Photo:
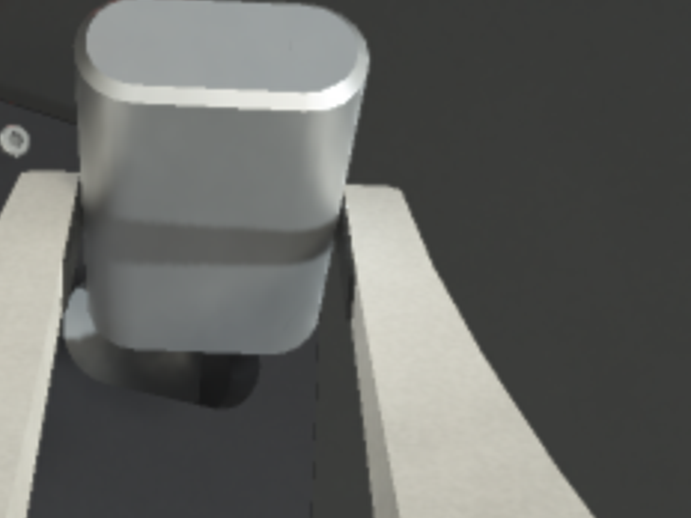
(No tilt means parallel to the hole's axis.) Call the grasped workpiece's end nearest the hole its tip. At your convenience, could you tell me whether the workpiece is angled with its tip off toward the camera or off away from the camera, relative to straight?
Away
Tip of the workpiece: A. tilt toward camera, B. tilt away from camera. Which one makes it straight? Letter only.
A
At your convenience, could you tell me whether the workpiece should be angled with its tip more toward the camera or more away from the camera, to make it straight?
Toward
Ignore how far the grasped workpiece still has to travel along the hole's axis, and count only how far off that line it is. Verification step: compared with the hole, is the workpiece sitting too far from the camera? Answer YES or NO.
YES
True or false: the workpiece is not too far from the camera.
False
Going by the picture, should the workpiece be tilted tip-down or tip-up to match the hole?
tip-up
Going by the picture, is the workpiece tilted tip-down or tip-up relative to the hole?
tip-down
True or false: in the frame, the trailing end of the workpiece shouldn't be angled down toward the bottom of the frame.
False
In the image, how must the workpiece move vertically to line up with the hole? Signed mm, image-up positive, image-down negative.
-2.2 mm
